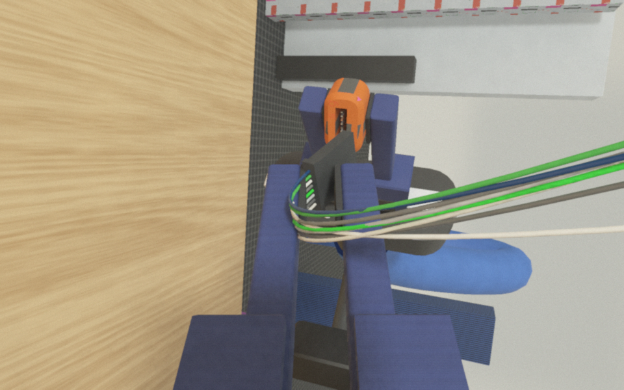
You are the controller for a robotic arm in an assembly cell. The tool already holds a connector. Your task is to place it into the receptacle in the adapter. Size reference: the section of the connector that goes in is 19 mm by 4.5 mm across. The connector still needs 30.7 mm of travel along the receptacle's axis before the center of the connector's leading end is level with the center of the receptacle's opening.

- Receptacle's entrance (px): (340, 127)
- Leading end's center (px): (351, 153)
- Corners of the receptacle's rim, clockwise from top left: (335, 107), (347, 108), (346, 146), (335, 145)
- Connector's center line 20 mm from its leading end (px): (320, 180)
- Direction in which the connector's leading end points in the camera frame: [0.59, -0.54, 0.60]
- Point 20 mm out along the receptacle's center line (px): (330, 152)
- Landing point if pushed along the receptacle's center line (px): (365, 112)
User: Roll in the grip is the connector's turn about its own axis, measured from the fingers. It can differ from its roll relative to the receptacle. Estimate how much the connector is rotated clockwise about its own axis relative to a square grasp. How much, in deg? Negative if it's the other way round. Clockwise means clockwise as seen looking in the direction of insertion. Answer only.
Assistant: -8.5
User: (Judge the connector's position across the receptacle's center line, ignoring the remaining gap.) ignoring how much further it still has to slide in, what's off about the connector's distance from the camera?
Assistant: it's too close
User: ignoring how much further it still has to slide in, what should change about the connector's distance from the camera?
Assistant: make it farther
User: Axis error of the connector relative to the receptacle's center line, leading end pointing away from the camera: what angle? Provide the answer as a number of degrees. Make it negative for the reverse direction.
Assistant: -6.1
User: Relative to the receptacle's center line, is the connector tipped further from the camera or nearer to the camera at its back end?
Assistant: Further
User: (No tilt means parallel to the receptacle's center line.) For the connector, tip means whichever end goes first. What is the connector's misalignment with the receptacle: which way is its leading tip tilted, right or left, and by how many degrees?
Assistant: Right, 19.9 degrees
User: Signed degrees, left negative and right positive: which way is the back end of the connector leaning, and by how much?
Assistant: -19.9°
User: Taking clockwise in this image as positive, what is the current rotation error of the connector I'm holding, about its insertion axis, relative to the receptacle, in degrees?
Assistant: -8.5°
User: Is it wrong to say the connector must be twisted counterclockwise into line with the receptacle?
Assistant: Yes
